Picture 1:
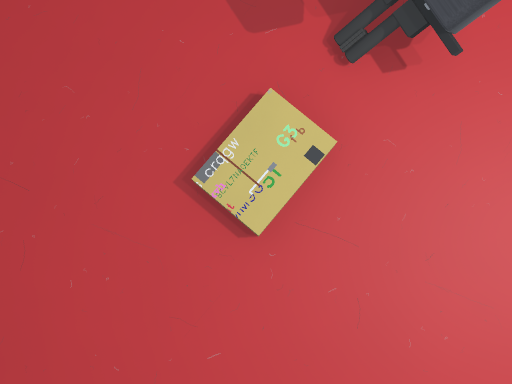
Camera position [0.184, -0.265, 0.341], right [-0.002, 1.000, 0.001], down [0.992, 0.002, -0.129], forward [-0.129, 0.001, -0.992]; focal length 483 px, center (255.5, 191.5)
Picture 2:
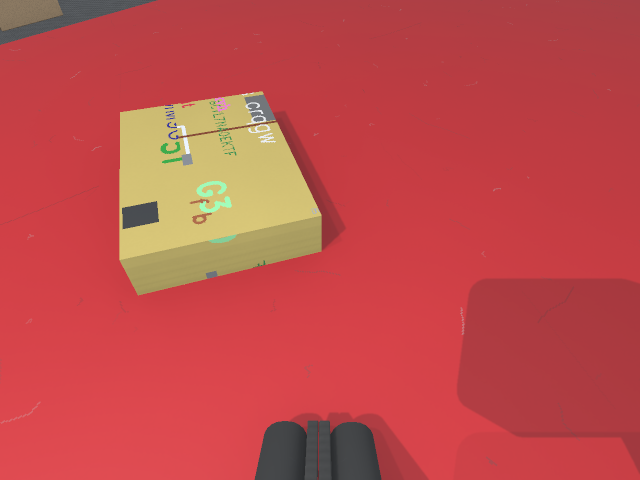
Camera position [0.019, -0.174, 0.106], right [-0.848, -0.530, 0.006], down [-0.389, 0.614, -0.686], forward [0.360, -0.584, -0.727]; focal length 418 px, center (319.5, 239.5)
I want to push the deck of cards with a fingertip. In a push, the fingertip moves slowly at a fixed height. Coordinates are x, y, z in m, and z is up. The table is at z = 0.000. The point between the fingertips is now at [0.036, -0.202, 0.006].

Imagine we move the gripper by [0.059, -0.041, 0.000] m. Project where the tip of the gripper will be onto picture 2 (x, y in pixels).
[235, 231]

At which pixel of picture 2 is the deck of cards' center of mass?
[211, 175]

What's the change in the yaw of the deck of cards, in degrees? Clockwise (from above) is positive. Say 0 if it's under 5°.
0
